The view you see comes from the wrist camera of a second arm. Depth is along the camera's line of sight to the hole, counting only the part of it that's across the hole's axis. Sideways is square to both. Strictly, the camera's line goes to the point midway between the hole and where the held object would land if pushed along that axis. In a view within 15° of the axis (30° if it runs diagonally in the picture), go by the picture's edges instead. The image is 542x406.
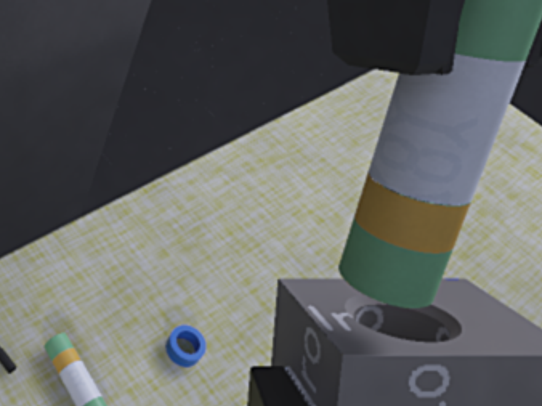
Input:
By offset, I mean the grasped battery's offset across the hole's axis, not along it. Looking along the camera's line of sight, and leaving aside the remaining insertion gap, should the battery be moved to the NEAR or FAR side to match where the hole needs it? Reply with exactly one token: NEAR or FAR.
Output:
FAR

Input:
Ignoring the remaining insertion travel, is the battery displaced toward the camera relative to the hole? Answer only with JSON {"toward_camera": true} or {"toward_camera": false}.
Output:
{"toward_camera": true}

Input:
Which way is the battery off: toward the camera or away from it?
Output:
Toward the camera, 9.0 mm.

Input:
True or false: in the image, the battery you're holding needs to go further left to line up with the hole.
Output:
False

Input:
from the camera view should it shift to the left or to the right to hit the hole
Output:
to the right

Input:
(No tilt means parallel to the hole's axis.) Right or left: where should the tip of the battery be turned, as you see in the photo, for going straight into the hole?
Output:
right

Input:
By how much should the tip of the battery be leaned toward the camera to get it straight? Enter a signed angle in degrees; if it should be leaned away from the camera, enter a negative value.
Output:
5°

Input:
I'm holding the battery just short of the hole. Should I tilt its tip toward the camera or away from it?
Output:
Toward the camera.

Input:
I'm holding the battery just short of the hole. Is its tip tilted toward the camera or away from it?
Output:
Away from the camera.
